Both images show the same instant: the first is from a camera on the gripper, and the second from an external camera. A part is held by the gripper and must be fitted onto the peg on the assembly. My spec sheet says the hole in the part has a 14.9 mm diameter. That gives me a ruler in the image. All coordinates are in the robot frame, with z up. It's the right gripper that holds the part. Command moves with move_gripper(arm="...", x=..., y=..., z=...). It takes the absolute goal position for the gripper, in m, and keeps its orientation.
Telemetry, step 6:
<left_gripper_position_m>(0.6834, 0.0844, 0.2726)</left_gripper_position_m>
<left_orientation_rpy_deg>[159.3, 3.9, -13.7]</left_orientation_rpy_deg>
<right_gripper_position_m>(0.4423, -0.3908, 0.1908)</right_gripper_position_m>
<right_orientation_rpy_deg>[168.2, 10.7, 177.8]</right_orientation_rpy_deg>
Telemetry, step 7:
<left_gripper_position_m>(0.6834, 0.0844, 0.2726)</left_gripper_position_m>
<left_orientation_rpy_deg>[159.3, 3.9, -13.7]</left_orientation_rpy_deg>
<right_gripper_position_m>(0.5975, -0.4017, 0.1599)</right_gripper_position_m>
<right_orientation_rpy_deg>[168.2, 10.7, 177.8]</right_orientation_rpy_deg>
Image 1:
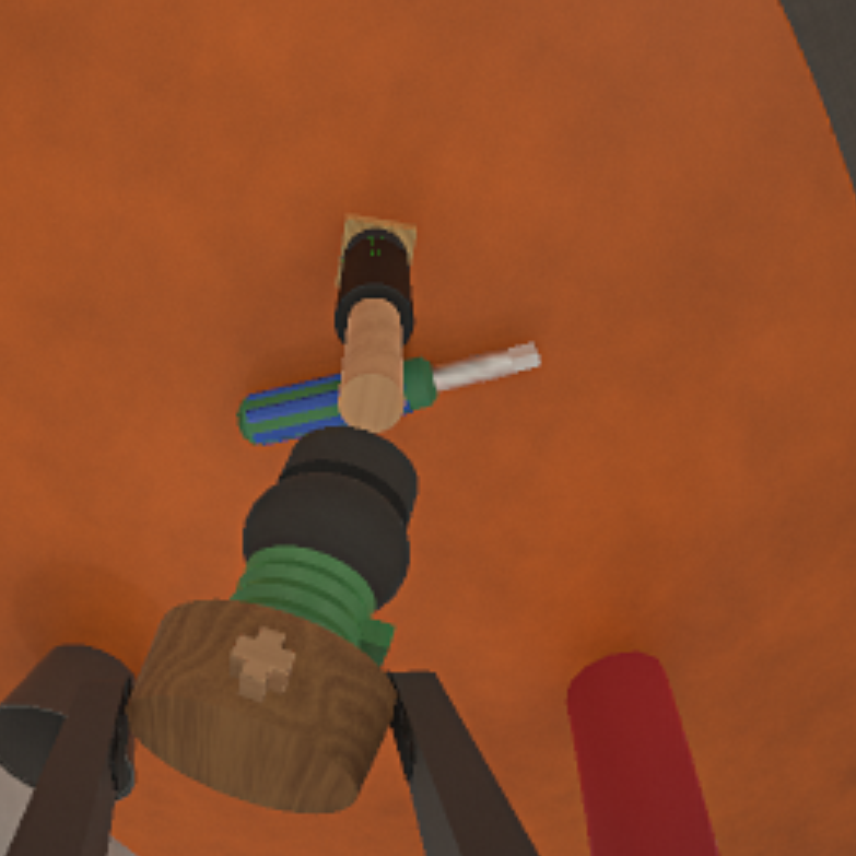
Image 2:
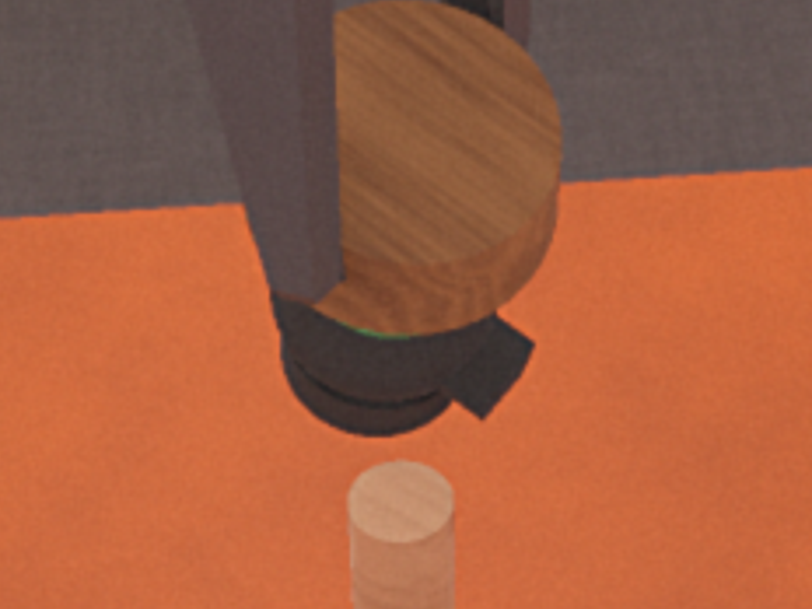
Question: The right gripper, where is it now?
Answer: (0.5975, -0.4017, 0.1599)
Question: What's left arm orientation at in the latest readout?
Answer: [159.3, 3.9, -13.7]
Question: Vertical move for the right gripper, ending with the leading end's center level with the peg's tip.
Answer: move_gripper(arm="right", x=0.5975, y=-0.4017, z=0.1298)
